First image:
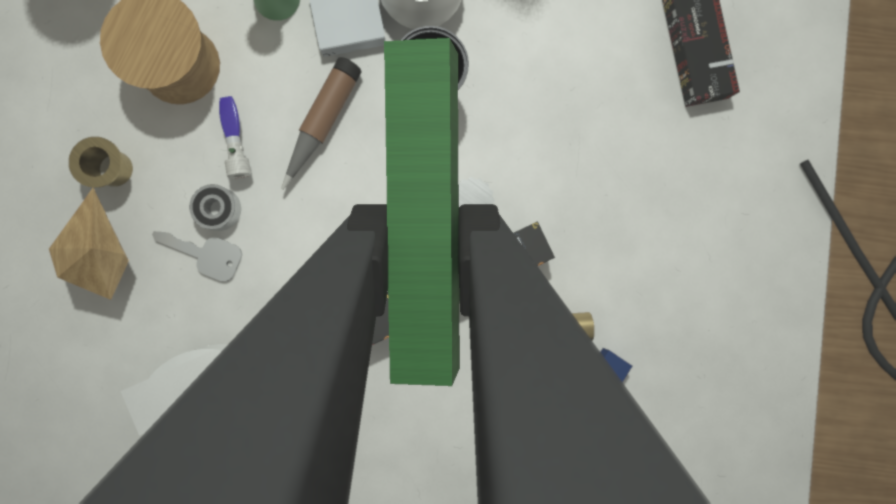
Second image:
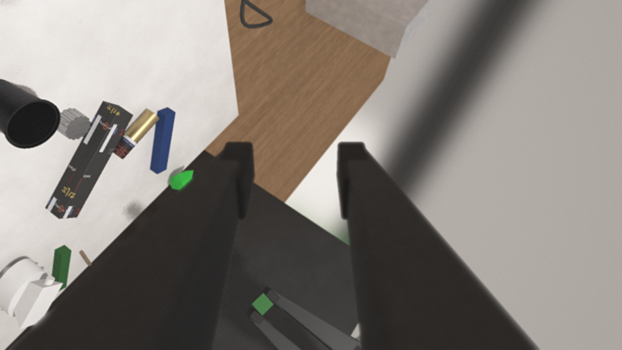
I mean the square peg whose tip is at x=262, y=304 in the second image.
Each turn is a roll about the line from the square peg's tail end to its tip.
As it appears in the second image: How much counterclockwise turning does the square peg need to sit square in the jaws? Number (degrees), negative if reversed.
+8.2
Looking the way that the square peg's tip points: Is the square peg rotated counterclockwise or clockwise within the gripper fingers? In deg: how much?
counterclockwise, 8.2°
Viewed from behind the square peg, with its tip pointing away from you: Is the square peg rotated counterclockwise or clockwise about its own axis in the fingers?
counterclockwise
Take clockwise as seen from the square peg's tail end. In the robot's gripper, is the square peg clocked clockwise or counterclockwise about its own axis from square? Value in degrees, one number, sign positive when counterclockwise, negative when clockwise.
+8.2
